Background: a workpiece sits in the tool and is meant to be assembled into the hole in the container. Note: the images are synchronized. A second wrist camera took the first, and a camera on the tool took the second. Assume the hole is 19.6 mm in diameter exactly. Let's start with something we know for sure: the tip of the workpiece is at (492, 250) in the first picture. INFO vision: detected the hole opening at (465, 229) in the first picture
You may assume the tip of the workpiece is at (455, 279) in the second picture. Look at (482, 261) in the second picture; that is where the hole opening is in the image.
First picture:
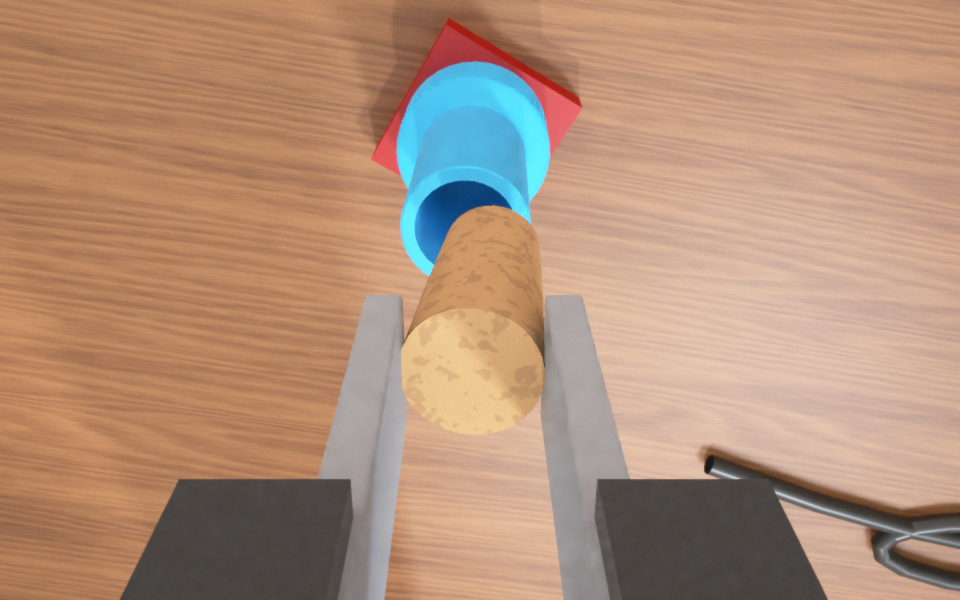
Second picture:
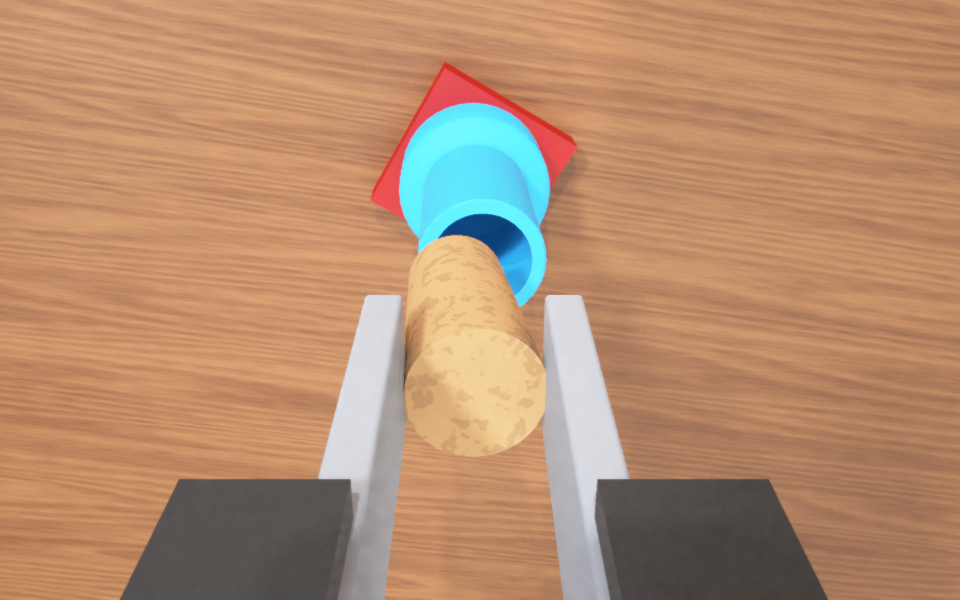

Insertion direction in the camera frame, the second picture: [-0.03, -0.40, 0.92]
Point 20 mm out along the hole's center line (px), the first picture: (461, 274)
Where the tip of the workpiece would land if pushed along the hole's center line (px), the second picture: (455, 261)
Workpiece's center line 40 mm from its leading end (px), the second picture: (475, 386)
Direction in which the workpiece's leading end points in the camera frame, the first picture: [0.09, -0.45, 0.89]
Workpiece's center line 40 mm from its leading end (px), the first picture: (472, 364)
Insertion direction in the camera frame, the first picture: [0.03, -0.45, 0.89]
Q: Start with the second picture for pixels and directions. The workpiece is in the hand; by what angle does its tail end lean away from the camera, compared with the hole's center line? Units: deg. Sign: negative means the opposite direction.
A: 0
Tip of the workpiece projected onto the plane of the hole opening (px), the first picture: (492, 230)
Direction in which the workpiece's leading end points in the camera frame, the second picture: [-0.09, -0.40, 0.91]
